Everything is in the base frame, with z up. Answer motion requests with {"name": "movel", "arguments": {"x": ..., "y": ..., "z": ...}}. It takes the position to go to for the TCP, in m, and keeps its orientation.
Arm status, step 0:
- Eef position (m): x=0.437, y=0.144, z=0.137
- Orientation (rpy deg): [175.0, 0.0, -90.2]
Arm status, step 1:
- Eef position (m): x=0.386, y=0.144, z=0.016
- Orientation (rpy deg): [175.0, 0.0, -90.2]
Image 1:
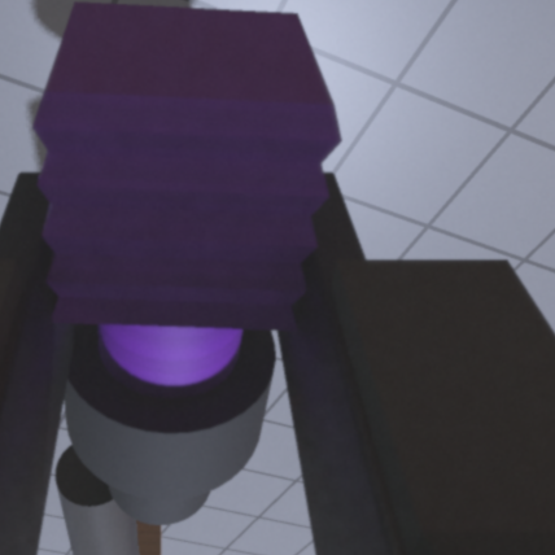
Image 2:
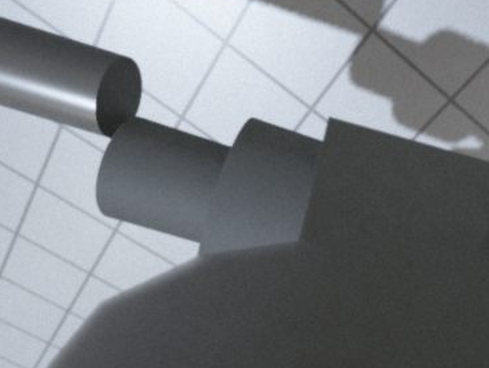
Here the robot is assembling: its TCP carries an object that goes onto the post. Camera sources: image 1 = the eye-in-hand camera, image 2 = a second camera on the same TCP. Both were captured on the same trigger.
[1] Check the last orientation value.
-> [175.0, 0.0, -90.2]
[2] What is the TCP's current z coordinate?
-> 0.016 m
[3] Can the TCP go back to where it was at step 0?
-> {"name": "movel", "arguments": {"x": 0.437, "y": 0.144, "z": 0.137}}
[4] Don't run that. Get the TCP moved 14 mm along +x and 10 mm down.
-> {"name": "movel", "arguments": {"x": 0.400, "y": 0.144, "z": 0.006}}
